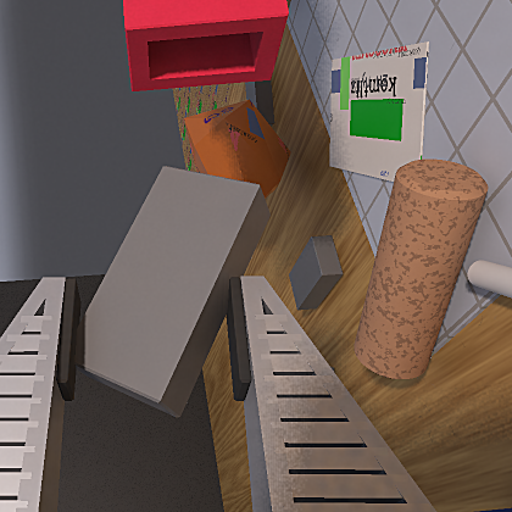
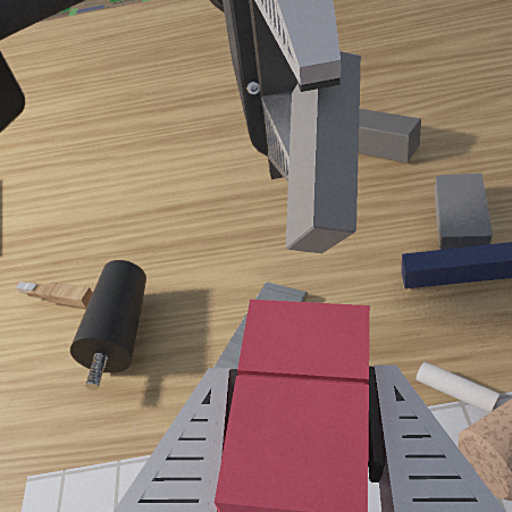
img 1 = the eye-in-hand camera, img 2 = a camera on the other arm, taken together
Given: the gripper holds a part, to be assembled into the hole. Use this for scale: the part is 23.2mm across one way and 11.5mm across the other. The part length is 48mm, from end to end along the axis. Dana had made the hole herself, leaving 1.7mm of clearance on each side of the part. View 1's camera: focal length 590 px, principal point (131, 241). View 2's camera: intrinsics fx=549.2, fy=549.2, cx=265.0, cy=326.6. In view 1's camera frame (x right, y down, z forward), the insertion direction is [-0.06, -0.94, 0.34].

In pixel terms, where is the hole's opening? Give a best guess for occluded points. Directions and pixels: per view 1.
(203, 56)
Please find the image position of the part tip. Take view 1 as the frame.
(217, 188)
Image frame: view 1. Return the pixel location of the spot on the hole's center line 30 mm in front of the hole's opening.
(216, 168)
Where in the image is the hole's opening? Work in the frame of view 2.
(309, 350)
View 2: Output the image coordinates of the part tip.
(318, 242)
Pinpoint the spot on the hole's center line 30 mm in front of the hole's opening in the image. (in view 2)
(317, 256)
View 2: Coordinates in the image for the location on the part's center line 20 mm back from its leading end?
(321, 170)
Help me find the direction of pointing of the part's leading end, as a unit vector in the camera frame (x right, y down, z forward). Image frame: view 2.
[-0.04, 0.99, -0.12]
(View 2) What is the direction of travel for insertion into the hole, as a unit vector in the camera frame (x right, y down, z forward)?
[-0.12, 0.80, -0.58]
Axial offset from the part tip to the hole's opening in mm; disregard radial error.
34.9 mm
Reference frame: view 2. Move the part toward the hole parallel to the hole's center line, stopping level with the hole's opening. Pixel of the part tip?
(309, 349)
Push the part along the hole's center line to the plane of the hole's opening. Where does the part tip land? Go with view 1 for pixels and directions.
(201, 56)
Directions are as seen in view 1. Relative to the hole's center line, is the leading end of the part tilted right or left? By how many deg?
29° right
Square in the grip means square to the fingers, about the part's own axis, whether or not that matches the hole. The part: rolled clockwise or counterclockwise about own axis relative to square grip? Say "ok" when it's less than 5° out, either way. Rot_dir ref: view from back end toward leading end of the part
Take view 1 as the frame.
Counterclockwise
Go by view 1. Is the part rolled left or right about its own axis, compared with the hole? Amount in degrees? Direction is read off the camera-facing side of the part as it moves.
21° left
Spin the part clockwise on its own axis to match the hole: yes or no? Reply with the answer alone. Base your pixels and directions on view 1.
Yes
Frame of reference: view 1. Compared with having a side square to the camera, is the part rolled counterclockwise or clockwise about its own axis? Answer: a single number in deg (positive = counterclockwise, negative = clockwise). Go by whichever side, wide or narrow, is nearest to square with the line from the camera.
28
